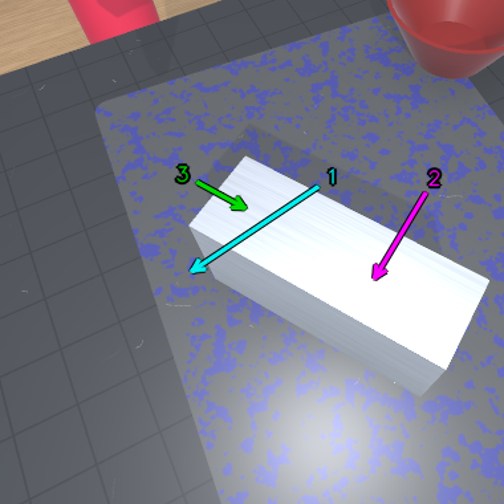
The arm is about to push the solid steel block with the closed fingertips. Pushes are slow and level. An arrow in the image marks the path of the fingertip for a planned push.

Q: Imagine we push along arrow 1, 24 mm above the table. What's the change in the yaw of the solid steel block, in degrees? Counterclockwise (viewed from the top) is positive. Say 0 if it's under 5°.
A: 38
